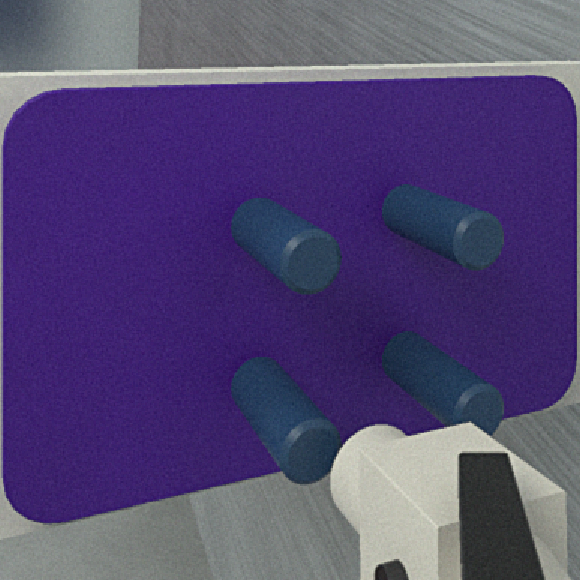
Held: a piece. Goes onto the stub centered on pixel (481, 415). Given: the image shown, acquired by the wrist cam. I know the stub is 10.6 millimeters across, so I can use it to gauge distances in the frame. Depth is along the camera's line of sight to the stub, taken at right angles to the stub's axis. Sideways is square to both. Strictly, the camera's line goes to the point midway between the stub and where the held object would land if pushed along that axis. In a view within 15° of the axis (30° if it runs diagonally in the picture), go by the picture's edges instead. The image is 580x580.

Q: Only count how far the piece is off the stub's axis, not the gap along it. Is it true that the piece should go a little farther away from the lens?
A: Yes

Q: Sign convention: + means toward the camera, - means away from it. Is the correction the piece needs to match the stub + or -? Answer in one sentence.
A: The correction is -.

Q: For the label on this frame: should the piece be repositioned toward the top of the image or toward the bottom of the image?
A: Top

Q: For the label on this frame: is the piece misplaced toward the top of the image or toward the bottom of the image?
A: Bottom

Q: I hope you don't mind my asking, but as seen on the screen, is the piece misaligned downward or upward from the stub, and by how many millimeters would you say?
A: Downward, 18.4 mm
